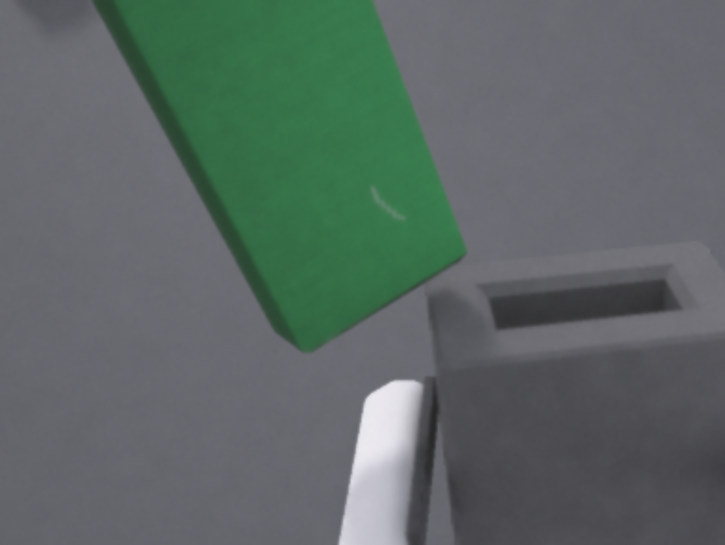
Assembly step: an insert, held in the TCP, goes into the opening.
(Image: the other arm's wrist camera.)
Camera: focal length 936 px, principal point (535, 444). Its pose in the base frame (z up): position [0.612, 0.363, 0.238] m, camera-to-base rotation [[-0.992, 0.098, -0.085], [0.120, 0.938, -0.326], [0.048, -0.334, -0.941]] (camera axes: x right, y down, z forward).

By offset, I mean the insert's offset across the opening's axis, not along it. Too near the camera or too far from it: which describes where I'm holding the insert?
Too near the camera.
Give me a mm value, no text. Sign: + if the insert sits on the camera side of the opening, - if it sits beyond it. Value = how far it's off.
1.8
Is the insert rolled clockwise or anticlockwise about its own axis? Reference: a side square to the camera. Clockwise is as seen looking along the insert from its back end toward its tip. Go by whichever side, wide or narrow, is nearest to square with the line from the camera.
Anticlockwise
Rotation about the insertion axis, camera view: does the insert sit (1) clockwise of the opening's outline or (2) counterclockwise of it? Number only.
2
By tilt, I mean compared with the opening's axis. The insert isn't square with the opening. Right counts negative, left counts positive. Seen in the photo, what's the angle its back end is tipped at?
15°
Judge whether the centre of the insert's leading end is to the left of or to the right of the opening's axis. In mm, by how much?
16.2 mm left
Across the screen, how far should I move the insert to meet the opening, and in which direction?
16.2 mm to the right
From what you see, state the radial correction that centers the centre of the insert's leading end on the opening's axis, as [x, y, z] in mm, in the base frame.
[-16.3, -0.9, -0.6]
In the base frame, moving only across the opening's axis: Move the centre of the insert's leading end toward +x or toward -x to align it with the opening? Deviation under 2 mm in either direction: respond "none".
-x
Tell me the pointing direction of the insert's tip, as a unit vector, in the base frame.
[-0.26, 0.54, -0.80]
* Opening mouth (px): (584, 295)
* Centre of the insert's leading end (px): (374, 298)
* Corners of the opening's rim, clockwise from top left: (486, 288), (665, 269), (686, 303), (496, 324)
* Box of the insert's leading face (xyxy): [287, 249, 460, 353]
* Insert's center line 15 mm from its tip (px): (286, 106)
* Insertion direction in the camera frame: [0.02, 0.78, 0.62]
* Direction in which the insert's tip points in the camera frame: [0.29, 0.75, 0.60]
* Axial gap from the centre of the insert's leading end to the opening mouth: 1.9 mm
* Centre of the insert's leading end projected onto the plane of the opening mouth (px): (377, 320)
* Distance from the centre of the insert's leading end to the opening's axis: 16.3 mm
